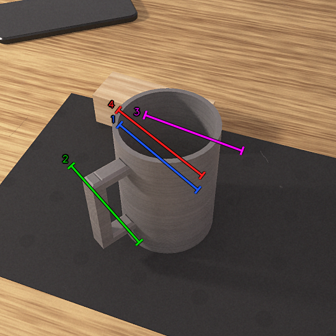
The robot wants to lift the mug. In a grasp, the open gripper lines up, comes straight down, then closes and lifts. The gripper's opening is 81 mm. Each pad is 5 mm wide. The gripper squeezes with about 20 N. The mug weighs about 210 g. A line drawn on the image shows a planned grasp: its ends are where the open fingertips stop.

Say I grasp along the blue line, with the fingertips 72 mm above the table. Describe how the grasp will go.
It's held firmly, and lifts cleanly.
